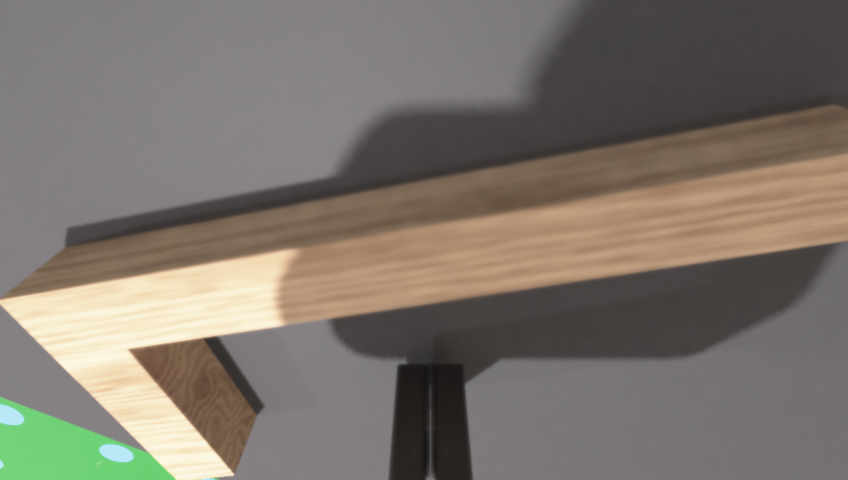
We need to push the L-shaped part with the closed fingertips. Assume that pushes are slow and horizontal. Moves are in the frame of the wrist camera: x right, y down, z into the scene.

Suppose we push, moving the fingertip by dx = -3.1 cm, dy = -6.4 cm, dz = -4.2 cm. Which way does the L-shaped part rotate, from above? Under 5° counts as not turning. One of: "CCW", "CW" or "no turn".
CCW

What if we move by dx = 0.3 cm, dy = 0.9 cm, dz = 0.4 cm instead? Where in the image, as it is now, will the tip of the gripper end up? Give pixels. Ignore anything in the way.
[439, 418]
